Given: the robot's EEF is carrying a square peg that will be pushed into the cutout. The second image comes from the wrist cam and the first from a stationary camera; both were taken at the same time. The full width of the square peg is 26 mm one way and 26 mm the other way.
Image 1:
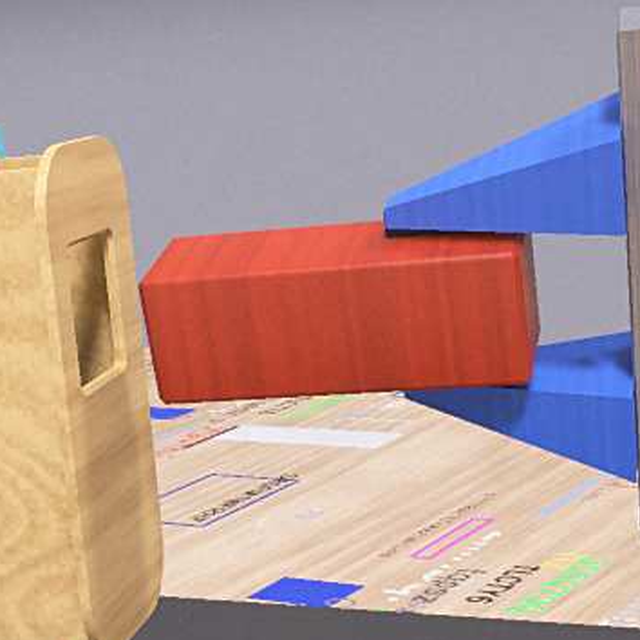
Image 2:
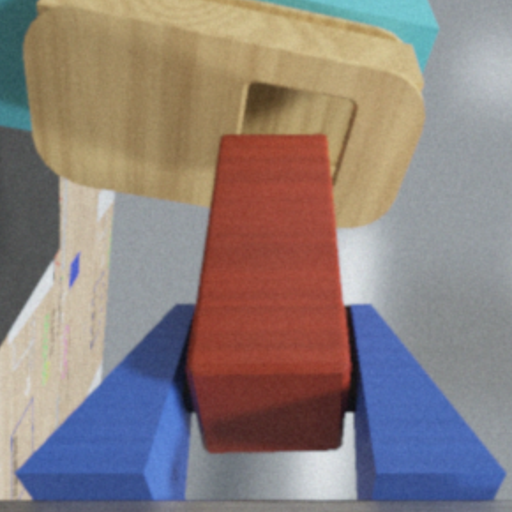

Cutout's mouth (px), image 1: (97, 309)
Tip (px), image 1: (164, 320)
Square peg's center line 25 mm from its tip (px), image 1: (287, 311)
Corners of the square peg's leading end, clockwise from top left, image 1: (169, 243), (188, 352), (159, 399), (137, 285)
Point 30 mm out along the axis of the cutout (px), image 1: (246, 301)
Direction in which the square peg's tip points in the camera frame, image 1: [-0.96, 0.05, 0.27]
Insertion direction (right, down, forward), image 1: [-0.97, 0.04, 0.25]
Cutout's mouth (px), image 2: (292, 140)
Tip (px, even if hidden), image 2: (275, 177)
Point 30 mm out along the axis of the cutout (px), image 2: (291, 209)
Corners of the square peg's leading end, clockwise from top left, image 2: (224, 136), (322, 135), (320, 213), (232, 214)
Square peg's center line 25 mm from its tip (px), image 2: (274, 240)
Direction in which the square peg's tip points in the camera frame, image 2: [-0.02, -0.70, 0.71]
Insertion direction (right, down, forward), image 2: [0.00, -0.71, 0.71]
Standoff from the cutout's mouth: 12 mm
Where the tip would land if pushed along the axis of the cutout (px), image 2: (276, 151)
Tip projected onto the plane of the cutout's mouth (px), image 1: (106, 323)
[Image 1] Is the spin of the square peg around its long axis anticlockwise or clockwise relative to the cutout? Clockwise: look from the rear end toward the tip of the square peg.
Anticlockwise
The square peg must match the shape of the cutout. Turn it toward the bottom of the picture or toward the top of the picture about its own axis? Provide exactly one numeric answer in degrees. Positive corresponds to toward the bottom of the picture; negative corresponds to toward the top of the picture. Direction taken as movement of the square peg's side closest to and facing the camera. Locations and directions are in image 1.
-12
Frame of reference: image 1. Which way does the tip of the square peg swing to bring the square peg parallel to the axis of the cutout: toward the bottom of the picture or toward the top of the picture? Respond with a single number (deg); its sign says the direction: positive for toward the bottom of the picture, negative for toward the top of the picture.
-1
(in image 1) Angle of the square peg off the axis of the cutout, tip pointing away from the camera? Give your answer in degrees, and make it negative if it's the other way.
1
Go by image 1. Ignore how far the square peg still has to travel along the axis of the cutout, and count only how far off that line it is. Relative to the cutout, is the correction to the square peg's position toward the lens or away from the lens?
Toward the lens
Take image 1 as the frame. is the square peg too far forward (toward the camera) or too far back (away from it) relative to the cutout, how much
too far back, 5 mm
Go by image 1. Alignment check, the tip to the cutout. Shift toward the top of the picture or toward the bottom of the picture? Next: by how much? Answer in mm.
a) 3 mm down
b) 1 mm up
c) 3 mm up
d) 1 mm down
c
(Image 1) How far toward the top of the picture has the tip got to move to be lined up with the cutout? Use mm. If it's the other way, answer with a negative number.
3
